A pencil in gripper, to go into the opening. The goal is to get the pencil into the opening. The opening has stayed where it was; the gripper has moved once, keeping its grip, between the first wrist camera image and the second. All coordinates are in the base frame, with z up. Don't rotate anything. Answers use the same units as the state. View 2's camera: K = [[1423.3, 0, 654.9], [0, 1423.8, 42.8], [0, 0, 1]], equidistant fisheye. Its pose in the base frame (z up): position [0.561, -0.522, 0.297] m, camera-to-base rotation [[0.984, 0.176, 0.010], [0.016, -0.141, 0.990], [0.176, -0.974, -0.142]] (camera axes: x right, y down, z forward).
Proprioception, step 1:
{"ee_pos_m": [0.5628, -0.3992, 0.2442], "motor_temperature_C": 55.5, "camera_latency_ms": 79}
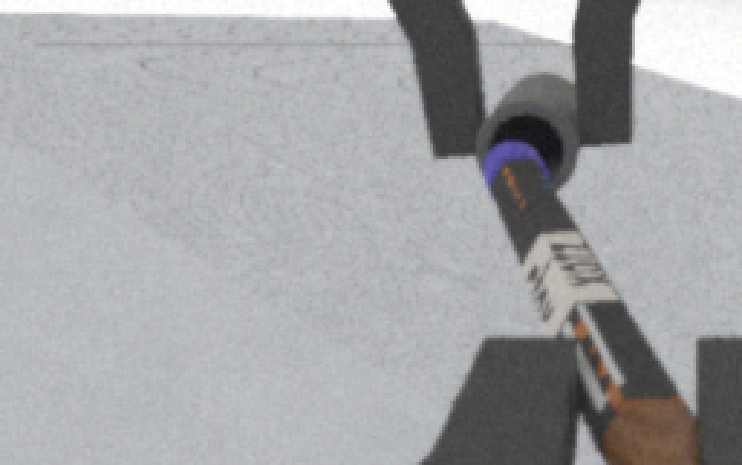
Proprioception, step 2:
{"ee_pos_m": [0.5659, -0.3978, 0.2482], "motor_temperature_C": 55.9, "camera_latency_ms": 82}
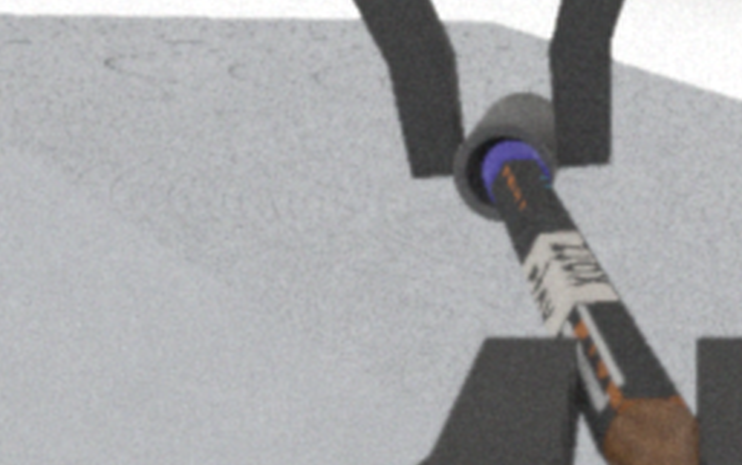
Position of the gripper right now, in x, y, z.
[0.5659, -0.3978, 0.2482]
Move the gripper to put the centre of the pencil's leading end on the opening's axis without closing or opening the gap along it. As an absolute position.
[0.5643, -0.3978, 0.2465]
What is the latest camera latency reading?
82 ms
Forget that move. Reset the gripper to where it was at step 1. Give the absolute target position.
[0.5628, -0.3992, 0.2442]
